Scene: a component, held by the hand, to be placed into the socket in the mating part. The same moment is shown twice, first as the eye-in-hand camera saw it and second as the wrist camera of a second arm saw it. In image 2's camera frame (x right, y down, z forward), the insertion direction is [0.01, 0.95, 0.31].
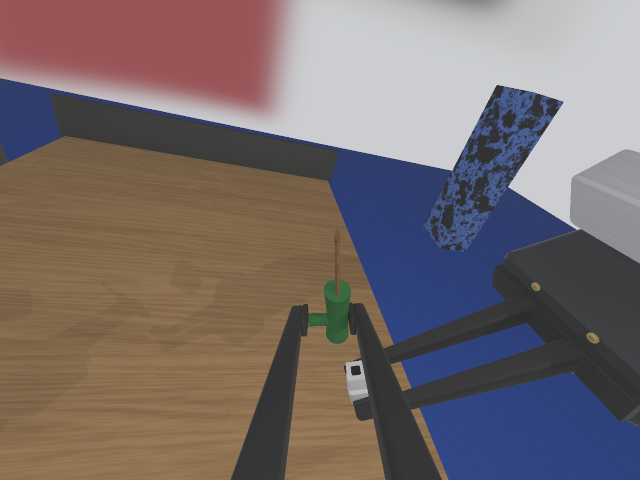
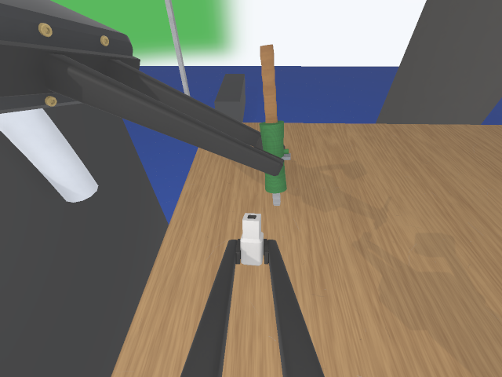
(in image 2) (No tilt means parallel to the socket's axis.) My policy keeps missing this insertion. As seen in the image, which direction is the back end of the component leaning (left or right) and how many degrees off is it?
Left, 5 degrees
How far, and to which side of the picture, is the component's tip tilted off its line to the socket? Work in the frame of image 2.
5° to the right
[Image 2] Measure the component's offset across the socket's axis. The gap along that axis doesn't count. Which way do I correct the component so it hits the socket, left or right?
left
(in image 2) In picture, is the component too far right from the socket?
Yes
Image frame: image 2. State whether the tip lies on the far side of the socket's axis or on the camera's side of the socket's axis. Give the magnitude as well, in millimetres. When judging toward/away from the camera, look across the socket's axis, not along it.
far side, 6.4 mm
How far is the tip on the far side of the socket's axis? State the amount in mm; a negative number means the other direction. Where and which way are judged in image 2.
+6.4
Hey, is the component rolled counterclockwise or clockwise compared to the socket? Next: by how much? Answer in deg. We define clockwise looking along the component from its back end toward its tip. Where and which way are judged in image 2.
Unclear from this view: somewhere between 9° clockwise and 21° counterclockwise. I'd look again from closer, or from another side.
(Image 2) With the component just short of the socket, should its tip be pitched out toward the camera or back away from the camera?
Out toward the camera
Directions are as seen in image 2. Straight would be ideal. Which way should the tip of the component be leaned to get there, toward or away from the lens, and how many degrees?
Toward the lens, 8°
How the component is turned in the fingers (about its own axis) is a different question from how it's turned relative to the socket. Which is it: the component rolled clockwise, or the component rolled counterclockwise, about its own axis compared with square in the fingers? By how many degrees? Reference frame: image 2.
Hard to tell from this view: probably between 6° clockwise and 24° counterclockwise. I'd look again from closer, or from another side.
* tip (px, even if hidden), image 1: (337, 342)
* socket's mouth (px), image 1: (355, 370)
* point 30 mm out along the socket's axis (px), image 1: (347, 338)
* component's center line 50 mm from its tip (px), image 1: (337, 285)
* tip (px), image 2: (277, 204)
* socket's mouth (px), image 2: (251, 216)
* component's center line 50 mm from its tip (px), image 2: (271, 116)
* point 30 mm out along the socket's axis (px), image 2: (251, 165)
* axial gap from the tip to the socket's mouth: 5.4 mm
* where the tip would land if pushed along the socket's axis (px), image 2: (276, 212)
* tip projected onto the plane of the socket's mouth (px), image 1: (338, 347)
